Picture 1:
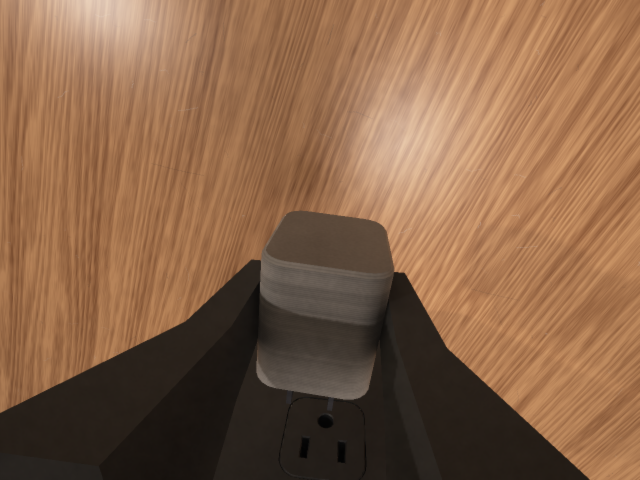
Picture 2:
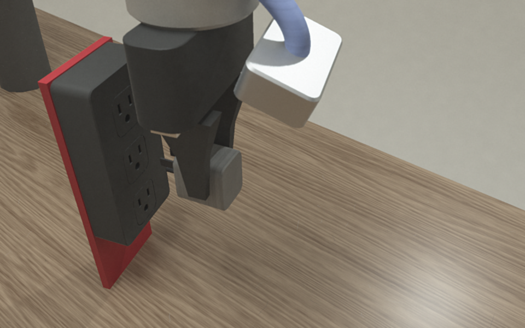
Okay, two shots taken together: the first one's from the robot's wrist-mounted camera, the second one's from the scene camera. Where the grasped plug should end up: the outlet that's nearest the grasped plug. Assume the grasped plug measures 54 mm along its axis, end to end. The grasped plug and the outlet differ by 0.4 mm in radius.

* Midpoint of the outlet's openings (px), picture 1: x=324, y=435
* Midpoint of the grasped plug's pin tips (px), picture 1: x=312, y=386
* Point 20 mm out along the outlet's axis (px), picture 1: x=327, y=392
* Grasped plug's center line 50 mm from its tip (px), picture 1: x=330, y=249
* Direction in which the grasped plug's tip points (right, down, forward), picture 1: [-0.11, 0.91, 0.40]
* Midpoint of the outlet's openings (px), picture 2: x=136, y=159
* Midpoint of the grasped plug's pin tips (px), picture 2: x=166, y=161
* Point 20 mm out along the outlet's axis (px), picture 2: x=160, y=165
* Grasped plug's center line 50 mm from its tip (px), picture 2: x=227, y=179
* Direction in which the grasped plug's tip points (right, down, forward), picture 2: [-0.91, -0.25, 0.32]
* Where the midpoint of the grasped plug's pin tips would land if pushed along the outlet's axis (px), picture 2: x=140, y=155
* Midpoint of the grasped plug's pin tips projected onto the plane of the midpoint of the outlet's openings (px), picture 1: x=309, y=432
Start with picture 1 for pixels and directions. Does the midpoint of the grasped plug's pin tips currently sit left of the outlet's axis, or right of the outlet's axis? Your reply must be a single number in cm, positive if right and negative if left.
-0.53
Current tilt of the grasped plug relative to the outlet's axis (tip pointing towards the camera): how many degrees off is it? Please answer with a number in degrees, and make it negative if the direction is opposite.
0
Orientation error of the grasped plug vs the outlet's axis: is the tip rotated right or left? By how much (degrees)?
Left, 3°
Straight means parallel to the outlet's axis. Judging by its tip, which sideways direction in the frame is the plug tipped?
Left
